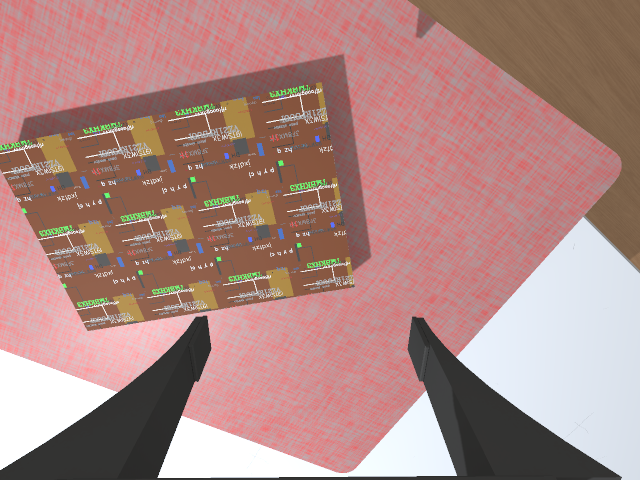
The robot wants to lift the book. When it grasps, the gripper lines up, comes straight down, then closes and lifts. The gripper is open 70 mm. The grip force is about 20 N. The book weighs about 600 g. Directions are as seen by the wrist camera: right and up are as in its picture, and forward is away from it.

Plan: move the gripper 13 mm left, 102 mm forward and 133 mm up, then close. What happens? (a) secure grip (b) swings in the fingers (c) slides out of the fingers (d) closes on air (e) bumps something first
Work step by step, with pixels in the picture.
Open fingertips: (239, 82) and (348, 84)
Their height above the table: 11 mm
Way in: clear.
The fingers overlap it by 13 mm from their tips.
They meet a corner or a slope.
That's too steep for friction to hold.
Answer: c

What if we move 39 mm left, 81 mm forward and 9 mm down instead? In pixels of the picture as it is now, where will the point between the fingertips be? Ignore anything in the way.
(247, 310)

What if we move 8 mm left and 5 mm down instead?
(288, 347)
